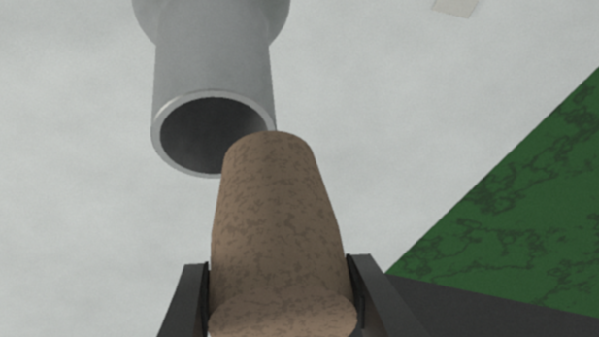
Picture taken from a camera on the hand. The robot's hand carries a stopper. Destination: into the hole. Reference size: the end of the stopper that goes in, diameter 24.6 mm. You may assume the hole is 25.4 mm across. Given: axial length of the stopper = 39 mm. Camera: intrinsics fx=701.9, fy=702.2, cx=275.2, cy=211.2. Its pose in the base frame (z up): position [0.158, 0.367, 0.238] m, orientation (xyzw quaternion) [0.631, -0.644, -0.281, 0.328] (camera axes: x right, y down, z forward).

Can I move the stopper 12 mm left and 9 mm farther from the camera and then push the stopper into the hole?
Yes. It's already straight, so go ahead.

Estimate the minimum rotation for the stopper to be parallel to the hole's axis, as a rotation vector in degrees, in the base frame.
[0, 0, 0]

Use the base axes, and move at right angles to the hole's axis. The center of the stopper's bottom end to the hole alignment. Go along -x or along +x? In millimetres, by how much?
9 mm -x

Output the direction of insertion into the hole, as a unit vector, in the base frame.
[0.00, 0.00, -1.00]

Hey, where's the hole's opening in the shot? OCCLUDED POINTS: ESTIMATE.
[214, 137]

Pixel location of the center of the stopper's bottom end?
[269, 163]

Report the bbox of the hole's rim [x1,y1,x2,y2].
[159, 96, 268, 174]

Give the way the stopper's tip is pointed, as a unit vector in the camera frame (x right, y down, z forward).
[-0.07, -0.78, 0.63]

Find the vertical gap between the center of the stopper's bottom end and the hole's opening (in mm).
17

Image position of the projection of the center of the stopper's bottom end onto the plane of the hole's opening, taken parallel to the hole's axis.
[264, 106]

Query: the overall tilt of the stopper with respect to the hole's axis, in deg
0.0
